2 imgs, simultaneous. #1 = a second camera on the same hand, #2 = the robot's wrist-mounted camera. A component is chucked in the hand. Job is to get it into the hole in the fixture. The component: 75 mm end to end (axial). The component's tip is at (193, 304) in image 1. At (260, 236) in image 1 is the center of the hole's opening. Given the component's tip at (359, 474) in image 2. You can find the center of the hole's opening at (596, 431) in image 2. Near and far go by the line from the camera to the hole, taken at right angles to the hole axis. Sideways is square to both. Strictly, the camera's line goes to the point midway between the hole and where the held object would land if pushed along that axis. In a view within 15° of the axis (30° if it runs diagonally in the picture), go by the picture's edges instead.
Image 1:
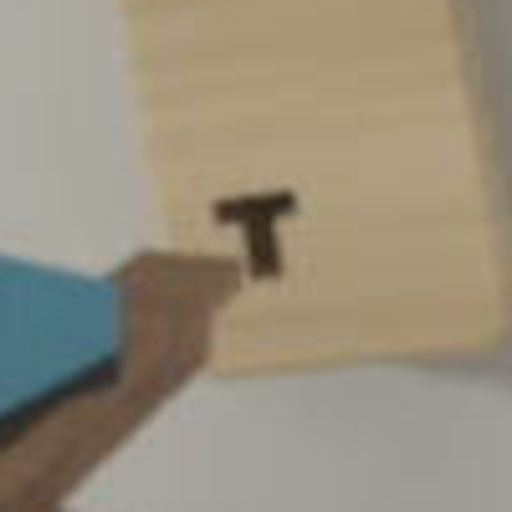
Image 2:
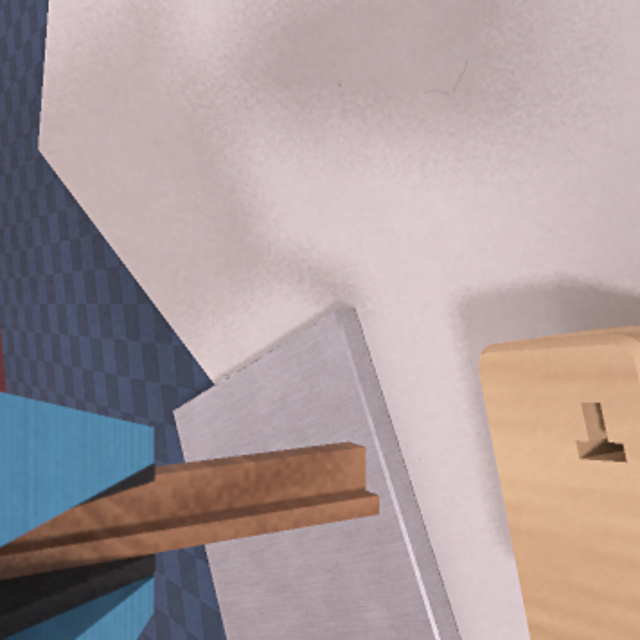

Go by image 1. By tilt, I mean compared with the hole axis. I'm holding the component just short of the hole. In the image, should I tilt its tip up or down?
Down
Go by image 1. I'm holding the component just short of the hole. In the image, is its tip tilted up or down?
Up
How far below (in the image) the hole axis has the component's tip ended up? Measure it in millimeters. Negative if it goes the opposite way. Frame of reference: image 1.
0.1
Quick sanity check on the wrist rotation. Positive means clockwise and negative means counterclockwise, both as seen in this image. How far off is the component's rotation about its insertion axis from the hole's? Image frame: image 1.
11°
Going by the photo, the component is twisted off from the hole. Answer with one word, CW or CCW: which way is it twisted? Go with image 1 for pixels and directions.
CW
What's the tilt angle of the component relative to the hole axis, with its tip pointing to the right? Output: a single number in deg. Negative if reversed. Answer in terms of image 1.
6
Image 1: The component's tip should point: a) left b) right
a
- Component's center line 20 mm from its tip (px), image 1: (104, 378)
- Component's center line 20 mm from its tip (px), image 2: (218, 495)
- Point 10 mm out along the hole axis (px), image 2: (536, 442)
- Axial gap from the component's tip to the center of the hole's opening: 36.7 mm
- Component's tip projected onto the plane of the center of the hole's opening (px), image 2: (596, 430)
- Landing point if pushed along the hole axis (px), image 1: (260, 237)
